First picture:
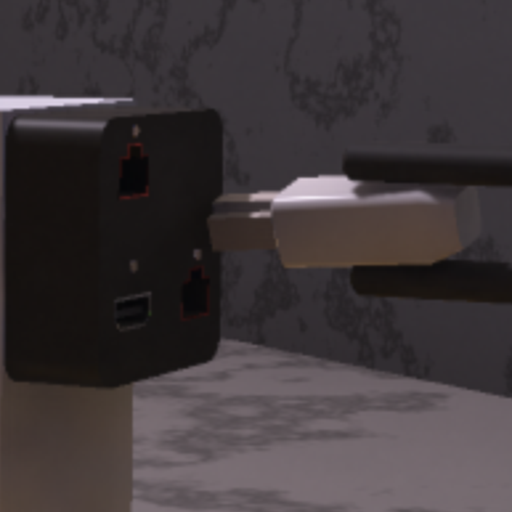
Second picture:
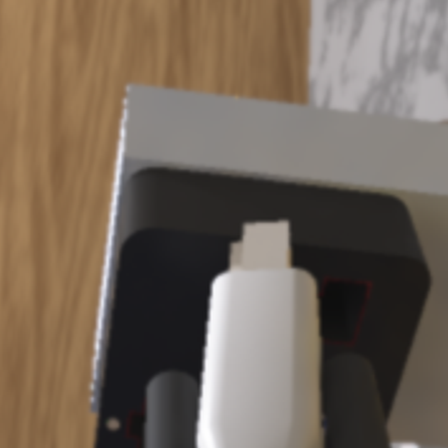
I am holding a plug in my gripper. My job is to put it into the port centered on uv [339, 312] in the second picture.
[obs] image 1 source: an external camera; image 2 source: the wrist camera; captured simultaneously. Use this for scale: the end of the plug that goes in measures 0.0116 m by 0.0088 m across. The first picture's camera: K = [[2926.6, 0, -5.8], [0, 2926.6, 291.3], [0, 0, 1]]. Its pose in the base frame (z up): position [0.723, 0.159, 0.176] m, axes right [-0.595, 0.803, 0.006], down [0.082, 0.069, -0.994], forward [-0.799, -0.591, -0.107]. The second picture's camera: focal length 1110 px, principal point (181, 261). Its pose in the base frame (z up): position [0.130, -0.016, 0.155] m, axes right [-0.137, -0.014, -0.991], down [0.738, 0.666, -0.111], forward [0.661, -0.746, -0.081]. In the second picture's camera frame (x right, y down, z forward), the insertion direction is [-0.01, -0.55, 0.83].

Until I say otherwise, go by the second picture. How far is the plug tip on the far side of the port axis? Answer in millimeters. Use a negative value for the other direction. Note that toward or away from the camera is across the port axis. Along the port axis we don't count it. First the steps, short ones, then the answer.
The second picture: leading end at (269, 253), port at (339, 312)
The first picture: leading end at (221, 225), port at (195, 297)
Let g be the gap along the axis, d the offset away from the second picture's camera, and s the offset to the right in the second picture
s ≈ -9.2 mm
In the second picture it looks -11.0 mm out along the axis: 0.6 g + 0.8 d + 0.03 s = -11.0
In the first picture it looks 4.1 mm out along the axis: 0.91 g - 0.37 d + 0.18 s = 4.1
Solving: g = 0.7 mm, d = -13.9 mm
Answer: -13.9
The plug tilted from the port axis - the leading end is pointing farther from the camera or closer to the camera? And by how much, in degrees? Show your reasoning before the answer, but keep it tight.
If it were straight, the plug would be seen about 33° from end-on
It's seen about 35° from end-on
Its tail end leans 35 - 33 = 2° farther from the camera, so its leading end points closer to the camera
Answer: 2 deg closer
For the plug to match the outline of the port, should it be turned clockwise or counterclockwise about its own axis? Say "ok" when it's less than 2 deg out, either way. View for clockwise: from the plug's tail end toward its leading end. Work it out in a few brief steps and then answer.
Across its leading end, its midline runs from (240, 254) to (297, 251)
Matched to the port, that would run from (240, 248) to (297, 257)
So it's rolled about 15° counterclockwise
Answer: clockwise
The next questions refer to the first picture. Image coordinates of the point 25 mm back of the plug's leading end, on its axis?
(338, 220)
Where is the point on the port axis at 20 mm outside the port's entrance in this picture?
(292, 304)
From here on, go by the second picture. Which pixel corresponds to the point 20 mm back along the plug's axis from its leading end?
(266, 336)
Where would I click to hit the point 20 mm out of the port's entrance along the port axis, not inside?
(356, 393)
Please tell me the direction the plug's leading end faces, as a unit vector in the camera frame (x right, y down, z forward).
[0.08, -0.59, 0.81]
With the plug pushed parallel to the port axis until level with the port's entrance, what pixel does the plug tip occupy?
(268, 250)
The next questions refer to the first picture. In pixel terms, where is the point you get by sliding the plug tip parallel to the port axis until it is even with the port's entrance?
(218, 225)
